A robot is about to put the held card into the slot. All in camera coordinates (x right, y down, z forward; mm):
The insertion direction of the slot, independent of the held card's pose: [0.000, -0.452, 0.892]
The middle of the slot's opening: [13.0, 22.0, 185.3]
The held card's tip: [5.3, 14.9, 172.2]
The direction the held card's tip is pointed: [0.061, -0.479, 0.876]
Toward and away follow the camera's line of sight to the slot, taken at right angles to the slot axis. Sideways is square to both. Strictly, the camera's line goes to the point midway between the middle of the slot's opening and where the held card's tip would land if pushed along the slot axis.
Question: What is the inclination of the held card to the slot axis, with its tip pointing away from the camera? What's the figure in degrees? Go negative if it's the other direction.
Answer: -1
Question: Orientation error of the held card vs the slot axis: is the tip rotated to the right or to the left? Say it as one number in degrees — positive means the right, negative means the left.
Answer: 4
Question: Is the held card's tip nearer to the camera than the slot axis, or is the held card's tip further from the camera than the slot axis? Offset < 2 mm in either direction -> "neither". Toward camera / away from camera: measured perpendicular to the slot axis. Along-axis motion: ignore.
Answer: nearer
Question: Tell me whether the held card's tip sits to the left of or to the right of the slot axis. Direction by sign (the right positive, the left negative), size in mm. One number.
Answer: -6.6
